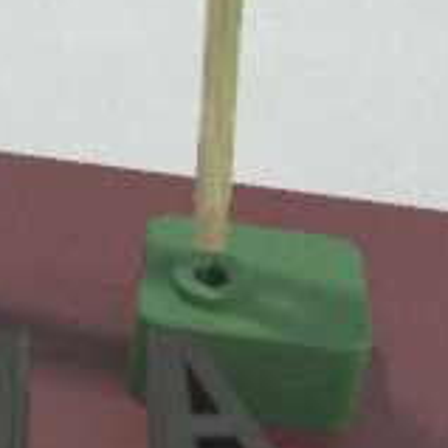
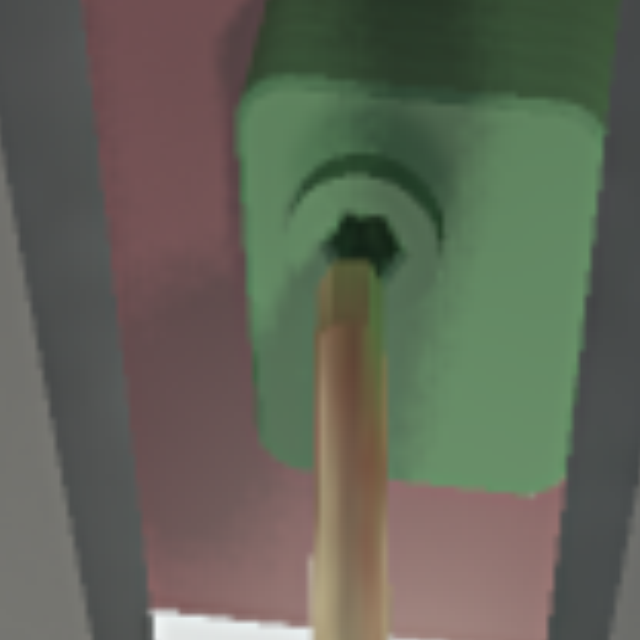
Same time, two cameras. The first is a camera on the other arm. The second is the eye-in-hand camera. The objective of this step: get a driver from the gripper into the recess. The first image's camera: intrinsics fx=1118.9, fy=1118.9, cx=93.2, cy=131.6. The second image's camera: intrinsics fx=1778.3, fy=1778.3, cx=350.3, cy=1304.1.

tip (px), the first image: (209, 246)
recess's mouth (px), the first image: (211, 273)
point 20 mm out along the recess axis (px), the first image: (225, 191)
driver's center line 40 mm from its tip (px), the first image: (221, 53)
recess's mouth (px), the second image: (363, 250)
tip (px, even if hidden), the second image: (350, 287)
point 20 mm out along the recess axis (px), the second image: (333, 396)
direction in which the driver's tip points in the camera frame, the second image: [0.00, -0.90, 0.44]
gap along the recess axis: 6.9 mm
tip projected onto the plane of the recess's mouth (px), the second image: (360, 238)
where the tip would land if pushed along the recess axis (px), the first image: (205, 273)

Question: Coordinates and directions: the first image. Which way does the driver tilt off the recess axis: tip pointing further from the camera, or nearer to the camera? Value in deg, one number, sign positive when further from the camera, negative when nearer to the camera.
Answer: -8.2

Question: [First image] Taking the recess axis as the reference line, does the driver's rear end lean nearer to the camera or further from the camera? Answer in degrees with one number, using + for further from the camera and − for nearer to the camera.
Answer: 8.2

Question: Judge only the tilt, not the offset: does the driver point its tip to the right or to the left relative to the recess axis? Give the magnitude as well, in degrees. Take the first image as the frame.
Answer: right, 5.4°

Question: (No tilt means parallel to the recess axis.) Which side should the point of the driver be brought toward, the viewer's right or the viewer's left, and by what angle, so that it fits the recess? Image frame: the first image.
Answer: The viewer's left, 5.4°

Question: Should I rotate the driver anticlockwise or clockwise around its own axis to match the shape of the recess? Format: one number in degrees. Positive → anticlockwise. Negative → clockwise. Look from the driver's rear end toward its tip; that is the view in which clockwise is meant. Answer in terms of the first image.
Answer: 0.0

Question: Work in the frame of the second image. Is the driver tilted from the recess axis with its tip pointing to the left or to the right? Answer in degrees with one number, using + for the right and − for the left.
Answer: -7.5

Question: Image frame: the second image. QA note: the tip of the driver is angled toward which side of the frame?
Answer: Left
